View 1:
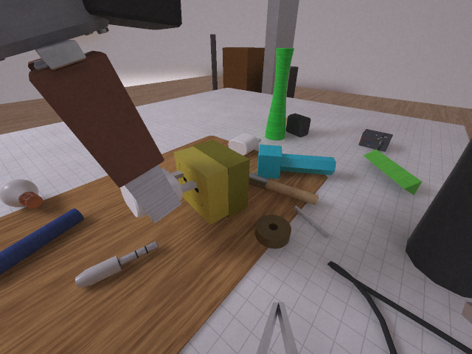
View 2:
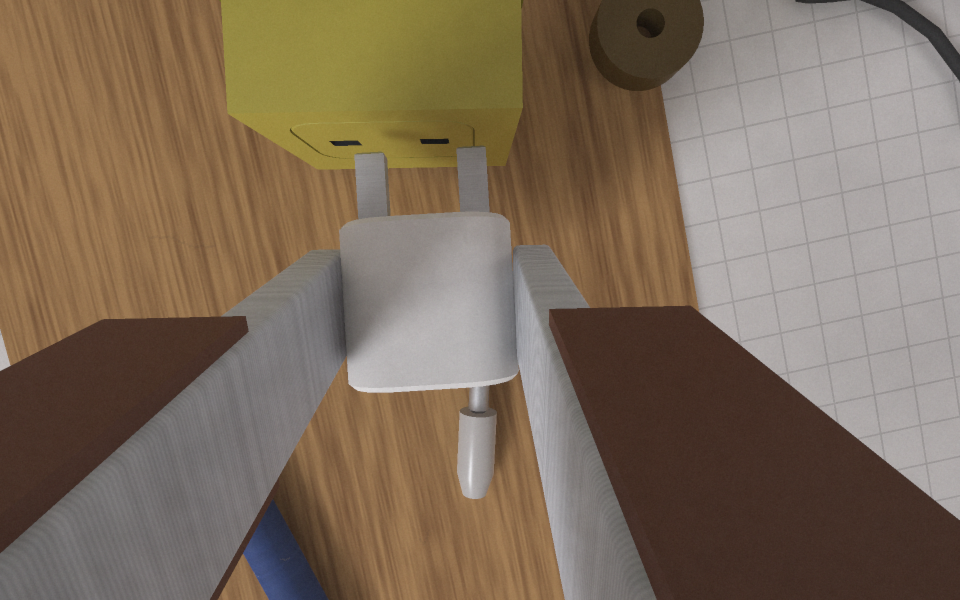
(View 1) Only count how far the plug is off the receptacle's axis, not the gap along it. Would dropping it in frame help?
Yes
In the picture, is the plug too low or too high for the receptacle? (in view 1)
It's too high in the picture.
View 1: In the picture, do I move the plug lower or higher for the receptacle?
Move it lower in the picture.
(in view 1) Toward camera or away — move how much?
15.4 mm away from the camera.
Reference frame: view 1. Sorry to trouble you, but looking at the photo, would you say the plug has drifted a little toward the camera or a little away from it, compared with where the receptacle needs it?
toward
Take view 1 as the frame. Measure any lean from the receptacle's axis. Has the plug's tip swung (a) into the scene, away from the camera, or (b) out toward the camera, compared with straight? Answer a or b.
a
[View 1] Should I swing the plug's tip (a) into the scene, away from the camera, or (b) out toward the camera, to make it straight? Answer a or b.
b
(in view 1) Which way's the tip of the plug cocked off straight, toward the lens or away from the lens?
Away
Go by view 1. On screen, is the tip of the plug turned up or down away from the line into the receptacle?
down
